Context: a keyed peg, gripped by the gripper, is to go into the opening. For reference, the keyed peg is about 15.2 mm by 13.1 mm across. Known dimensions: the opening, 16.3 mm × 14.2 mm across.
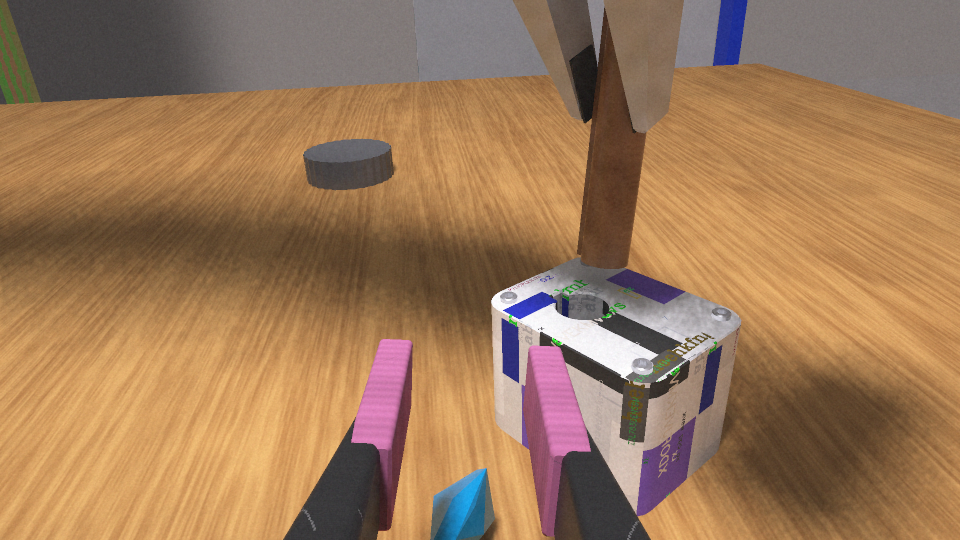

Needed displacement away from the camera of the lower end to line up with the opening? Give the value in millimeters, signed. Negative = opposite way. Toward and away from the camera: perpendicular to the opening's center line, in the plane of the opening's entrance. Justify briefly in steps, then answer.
Lower end at (604, 261), opening at (582, 305)
Gap along the axis ≈ 6.6 mm
Pushed straight in, it lands at (602, 282)
Its miss has a component of 24.3 px farther from the camera
Scale that way ≈ 1.73 px/mm
Offset = 24.3 / 1.73 = 14.0 mm
Answer: -14.0

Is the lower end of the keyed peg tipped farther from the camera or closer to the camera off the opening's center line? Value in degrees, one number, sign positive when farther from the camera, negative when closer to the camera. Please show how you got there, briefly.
If it were straight, the keyed peg would be seen about 64° from end-on
It's seen about 72° from end-on
Its rear end leans 72 - 64 = 8° farther from the camera, so its lower end points closer to the camera
Answer: -8

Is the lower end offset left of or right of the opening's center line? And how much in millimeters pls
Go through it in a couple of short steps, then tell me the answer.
Lower end at (604, 261), opening at (582, 305)
Gap along the axis ≈ 6.6 mm
Pushed straight in, it lands at (602, 282)
Its miss has a component of 19.4 px right
Scale that way ≈ 3.69 px/mm
Offset = 19.4 / 3.69 = 5.3 mm
Answer: 5.3 mm right

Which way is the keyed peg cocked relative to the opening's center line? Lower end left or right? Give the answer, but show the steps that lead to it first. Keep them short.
Lower end at (604, 261)
30 mm back along its center line: (617, 153)
If it were straight, that would be at (610, 156)
The difference has a component of 7.6 px right
At about 3.92 px/mm, that's 7.6 / 3.92 = 1.9 mm
Its rear end leans asin(1.9 / 30) = 4° that way, so its lower end points left
Answer: Left
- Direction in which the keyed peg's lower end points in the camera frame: [-0.05, 0.94, 0.34]
